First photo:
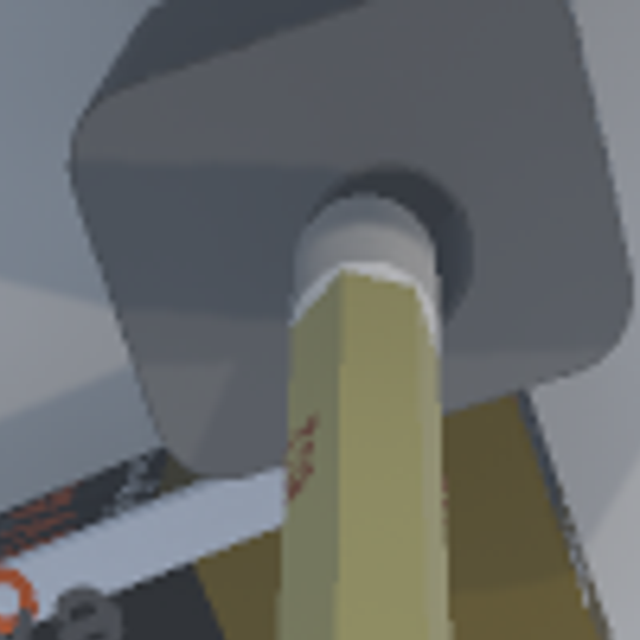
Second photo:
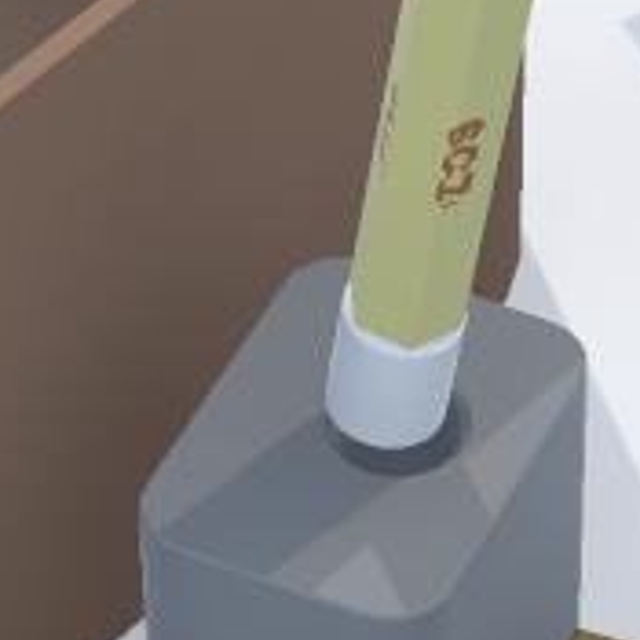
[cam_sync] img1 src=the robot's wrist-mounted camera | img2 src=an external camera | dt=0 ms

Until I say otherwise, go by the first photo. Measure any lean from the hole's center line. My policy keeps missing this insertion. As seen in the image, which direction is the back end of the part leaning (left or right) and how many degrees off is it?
Right, 2 degrees

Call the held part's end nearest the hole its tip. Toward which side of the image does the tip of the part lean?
Left

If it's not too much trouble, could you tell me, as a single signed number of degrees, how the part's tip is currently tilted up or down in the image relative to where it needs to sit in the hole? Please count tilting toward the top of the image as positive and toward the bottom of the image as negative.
+9°

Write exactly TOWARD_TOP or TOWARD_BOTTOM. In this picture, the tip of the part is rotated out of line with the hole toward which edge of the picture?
TOWARD_TOP

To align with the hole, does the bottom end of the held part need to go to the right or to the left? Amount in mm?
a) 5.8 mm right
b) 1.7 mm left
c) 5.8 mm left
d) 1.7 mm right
d

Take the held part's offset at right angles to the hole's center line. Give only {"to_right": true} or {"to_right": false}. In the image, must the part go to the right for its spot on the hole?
{"to_right": true}
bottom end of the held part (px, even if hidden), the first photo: (365, 265)
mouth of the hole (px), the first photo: (389, 255)
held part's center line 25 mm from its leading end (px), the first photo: (365, 407)
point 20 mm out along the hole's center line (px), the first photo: (382, 319)
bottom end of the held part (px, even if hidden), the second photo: (384, 407)
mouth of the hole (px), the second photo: (397, 423)
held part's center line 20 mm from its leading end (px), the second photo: (414, 258)
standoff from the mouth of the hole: 3.3 mm
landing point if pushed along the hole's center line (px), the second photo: (384, 433)
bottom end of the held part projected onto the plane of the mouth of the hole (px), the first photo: (366, 255)

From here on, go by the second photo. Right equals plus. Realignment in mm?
1.2 mm

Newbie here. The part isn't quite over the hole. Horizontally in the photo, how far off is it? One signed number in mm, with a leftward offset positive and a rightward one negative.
+1.2 mm
